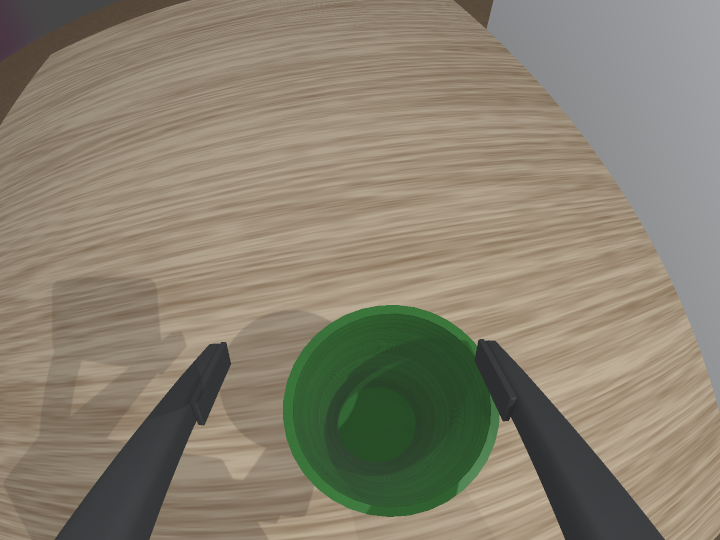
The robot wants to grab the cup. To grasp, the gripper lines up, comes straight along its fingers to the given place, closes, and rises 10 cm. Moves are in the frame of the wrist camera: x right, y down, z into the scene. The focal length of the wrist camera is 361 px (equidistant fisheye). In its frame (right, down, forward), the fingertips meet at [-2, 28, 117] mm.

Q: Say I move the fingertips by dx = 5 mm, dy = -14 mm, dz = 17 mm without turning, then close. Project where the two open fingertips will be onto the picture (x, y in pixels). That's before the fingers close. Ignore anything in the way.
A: [254, 308] and [474, 305]

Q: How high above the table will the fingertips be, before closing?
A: 102 mm

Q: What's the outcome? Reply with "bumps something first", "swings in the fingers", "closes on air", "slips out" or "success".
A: slips out

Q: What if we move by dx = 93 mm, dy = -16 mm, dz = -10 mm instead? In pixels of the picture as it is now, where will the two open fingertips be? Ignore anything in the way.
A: [513, 309] and [680, 298]

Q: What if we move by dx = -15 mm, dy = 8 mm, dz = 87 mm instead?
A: [256, 331] and [402, 331]
